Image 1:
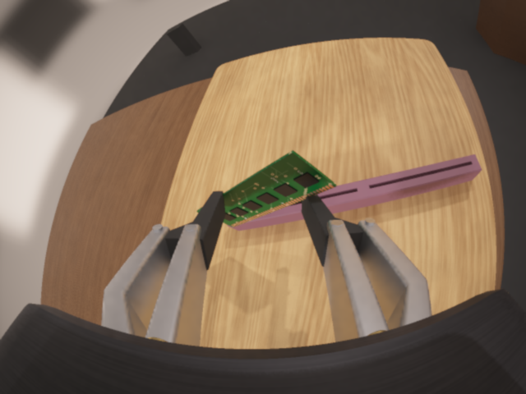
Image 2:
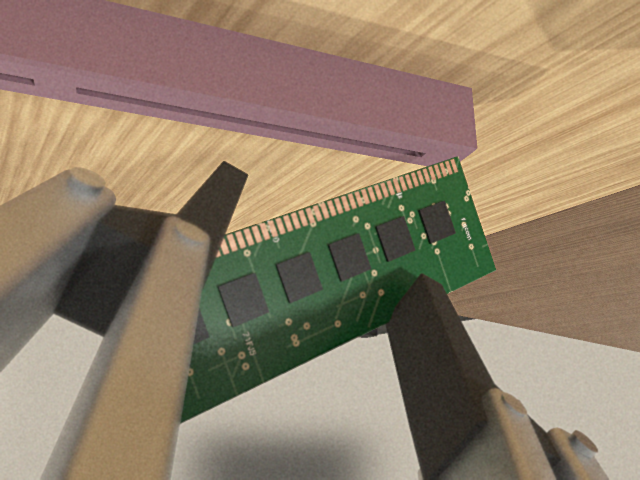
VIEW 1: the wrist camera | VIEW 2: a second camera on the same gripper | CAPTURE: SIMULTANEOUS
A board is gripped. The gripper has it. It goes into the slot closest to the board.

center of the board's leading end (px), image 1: (274, 210)
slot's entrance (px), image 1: (295, 202)
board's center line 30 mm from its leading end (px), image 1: (235, 191)
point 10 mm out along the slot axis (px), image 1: (292, 198)
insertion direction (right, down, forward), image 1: [0.39, 0.34, 0.86]
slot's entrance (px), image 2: (267, 126)
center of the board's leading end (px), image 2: (313, 204)
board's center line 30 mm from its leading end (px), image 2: (355, 323)
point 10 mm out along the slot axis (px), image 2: (266, 160)
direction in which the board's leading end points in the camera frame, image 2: [-0.33, -0.94, -0.04]
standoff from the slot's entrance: 26 mm
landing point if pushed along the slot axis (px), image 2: (315, 109)
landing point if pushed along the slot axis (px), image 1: (285, 220)
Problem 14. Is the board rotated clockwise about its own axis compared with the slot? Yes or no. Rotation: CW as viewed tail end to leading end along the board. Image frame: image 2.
yes
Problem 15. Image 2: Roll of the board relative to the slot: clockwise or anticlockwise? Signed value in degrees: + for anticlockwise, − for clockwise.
-4.2
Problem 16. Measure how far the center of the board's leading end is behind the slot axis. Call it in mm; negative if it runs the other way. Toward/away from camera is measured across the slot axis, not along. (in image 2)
-9
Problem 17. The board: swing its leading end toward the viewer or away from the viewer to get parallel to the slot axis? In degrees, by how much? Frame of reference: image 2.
away, 20.0°
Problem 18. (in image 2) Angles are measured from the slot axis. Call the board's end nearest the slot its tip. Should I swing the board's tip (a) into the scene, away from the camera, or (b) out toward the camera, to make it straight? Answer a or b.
a
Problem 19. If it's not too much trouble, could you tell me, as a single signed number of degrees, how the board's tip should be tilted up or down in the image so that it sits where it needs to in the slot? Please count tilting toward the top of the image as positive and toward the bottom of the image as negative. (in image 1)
+10.2°
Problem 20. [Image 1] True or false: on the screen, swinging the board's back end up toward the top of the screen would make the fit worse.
True
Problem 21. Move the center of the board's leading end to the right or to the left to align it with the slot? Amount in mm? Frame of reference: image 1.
right, 8 mm
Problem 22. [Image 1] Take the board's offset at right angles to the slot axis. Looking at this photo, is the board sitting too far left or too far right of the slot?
It's sitting too far left.
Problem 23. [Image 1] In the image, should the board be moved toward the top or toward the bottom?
Top
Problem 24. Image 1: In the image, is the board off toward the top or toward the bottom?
Bottom
